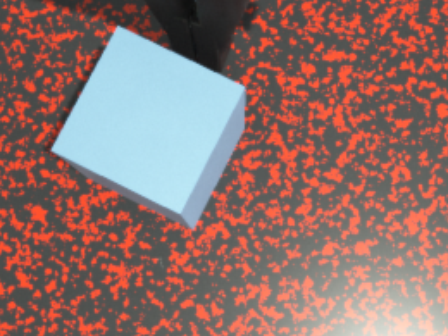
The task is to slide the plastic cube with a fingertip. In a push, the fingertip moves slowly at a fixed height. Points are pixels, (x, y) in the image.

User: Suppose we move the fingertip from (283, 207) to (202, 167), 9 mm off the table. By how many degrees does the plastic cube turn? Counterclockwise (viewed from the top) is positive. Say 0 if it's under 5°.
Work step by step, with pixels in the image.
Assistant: In the image, it goes mostly left.
The center of mass is at (159, 137). Projected to the push's height, it's at (164, 147).
The push's line passes through the center of mass.
Pushing left, through the center of mass, slides it with almost no turn.
Answer: 0
